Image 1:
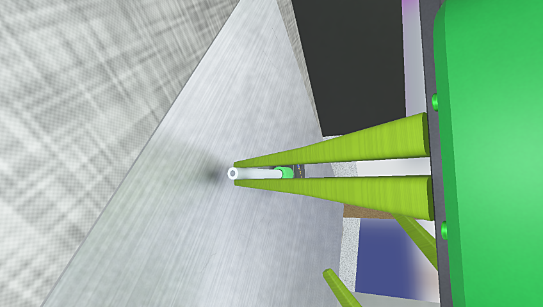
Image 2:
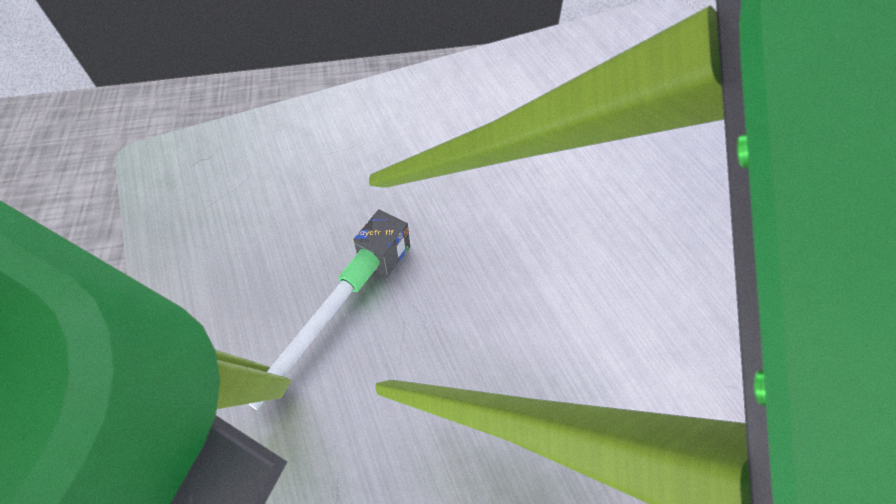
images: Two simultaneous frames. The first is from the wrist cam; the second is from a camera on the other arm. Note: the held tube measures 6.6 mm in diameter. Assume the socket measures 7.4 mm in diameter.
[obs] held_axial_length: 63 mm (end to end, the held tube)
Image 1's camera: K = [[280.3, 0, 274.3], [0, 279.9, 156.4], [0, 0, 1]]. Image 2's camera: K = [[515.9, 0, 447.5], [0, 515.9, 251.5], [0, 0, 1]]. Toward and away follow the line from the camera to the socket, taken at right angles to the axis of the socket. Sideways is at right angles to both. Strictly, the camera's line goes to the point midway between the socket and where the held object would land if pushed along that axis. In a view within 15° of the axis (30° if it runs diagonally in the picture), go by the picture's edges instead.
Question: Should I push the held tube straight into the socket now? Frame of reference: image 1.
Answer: Yes. It's lined up and straight, so push it straight in.
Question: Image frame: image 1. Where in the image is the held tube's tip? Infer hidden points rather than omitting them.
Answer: (278, 174)
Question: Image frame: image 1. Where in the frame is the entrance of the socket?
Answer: (278, 174)
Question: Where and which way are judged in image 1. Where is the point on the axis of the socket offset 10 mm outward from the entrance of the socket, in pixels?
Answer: (273, 174)
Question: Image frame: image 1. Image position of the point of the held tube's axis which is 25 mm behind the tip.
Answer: (263, 173)
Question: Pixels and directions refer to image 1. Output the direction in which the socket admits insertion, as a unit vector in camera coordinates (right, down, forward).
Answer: [0.40, 0.06, 0.91]
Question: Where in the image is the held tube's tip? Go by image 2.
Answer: (347, 285)
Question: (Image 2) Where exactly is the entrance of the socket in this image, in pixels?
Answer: (347, 284)
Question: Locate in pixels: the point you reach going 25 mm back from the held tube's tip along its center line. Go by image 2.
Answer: (311, 329)
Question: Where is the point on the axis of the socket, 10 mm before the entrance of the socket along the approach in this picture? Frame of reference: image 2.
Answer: (334, 301)
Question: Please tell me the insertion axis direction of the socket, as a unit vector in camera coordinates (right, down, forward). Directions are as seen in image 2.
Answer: [0.51, -0.72, 0.48]
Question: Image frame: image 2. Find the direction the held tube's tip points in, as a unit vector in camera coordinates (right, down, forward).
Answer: [0.51, -0.71, 0.48]
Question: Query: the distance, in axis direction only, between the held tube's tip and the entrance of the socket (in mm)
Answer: 0.4
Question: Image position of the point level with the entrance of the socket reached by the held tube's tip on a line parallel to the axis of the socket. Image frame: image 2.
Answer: (348, 284)
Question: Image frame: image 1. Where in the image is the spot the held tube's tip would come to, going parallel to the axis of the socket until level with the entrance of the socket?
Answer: (278, 174)
